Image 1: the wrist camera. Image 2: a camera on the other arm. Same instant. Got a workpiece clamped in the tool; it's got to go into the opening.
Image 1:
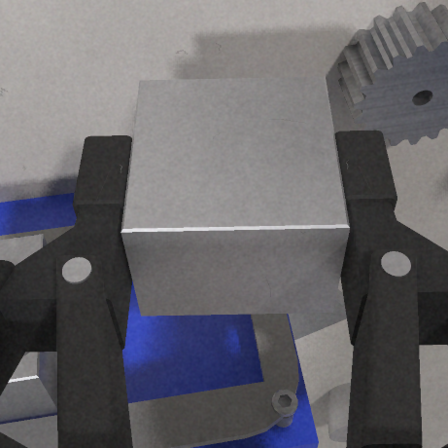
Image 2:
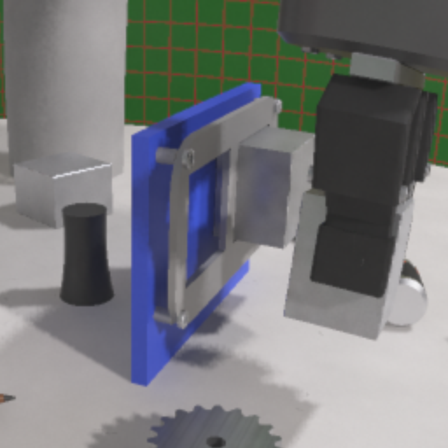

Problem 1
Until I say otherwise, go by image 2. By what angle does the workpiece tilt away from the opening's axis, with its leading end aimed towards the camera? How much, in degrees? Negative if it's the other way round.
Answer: 0
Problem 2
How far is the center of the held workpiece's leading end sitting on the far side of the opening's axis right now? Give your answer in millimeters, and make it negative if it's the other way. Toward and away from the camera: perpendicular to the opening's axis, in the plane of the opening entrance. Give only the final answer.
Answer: -15.8
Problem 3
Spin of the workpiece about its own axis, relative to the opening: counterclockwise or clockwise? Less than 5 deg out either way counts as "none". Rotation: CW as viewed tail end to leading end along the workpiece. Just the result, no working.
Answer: Clockwise
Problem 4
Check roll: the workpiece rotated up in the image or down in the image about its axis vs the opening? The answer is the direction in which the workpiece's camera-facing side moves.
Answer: Up
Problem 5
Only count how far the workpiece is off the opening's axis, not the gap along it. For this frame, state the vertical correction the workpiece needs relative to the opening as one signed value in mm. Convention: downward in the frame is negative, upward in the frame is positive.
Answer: +3.3 mm
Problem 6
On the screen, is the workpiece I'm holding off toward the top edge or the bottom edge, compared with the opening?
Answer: bottom
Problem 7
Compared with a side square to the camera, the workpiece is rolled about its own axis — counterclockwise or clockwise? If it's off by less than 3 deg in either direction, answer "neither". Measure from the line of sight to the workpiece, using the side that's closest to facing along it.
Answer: Counterclockwise
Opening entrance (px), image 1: (175, 320)
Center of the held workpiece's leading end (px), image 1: (235, 236)
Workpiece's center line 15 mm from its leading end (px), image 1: (234, 192)
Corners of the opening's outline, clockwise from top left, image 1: (96, 266), (237, 245), (264, 381), (101, 407)
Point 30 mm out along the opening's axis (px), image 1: (164, 257)
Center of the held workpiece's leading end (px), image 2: (307, 244)
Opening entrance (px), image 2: (209, 215)
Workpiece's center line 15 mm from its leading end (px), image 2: (354, 255)
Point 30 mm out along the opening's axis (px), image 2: (294, 231)
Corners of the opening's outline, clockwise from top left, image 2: (189, 174), (230, 148), (225, 250), (185, 289)
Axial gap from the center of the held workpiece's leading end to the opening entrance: 38.0 mm
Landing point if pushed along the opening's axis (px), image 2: (192, 222)
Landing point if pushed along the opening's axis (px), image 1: (236, 319)
